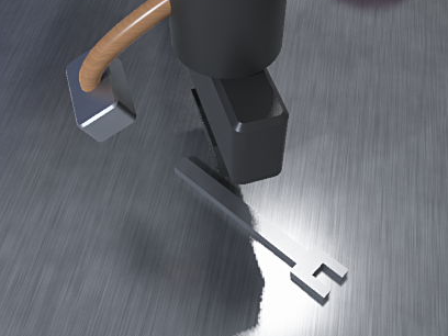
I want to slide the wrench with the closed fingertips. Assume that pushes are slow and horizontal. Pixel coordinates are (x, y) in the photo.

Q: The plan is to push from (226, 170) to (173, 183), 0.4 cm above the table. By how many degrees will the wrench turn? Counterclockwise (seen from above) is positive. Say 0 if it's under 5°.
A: 17

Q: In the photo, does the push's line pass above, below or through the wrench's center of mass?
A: Above it

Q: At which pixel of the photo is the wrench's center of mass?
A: (259, 226)

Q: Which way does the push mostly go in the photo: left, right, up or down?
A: left
